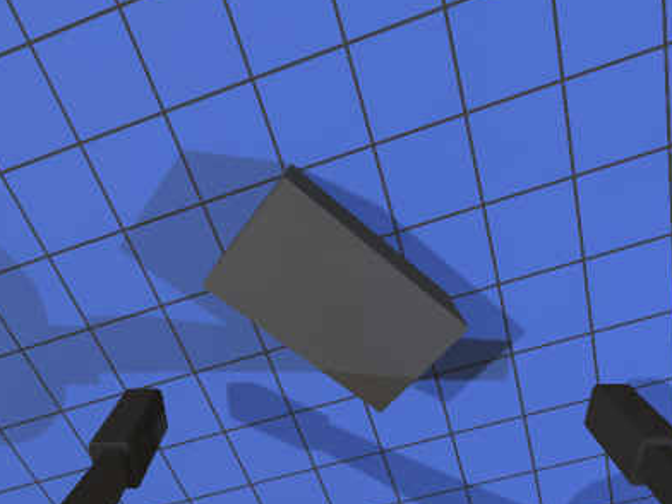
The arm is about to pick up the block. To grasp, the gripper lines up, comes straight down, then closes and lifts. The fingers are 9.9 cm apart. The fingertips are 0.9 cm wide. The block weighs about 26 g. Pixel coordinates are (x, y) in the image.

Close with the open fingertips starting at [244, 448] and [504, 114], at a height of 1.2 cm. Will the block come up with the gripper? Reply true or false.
true
